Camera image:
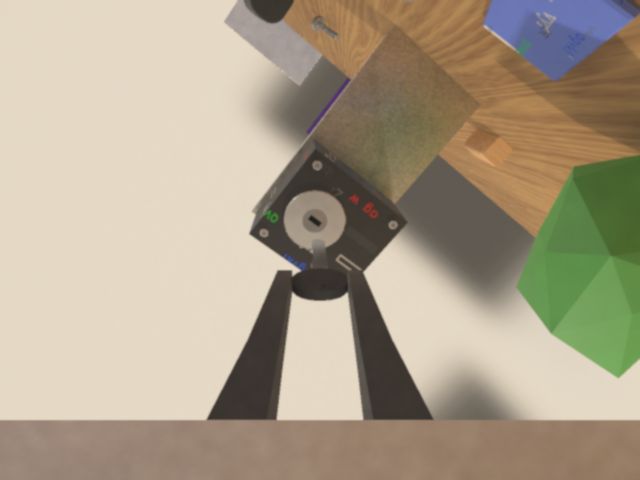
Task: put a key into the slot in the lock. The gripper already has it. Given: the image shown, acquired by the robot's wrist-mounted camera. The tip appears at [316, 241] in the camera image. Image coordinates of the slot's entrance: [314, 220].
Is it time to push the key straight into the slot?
Not yet. Roll the key 38 deg clockwise, as seen from its tail end. Then slide it straight in.

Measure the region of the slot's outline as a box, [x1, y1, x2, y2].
[307, 214, 322, 227]

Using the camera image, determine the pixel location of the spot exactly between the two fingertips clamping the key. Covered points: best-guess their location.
[319, 279]

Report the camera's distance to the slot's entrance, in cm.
21.0 cm

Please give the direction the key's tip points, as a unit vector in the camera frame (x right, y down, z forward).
[-0.03, -0.32, 0.95]

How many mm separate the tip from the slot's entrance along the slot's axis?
29 mm

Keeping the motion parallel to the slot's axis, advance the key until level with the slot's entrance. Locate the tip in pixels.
[314, 220]
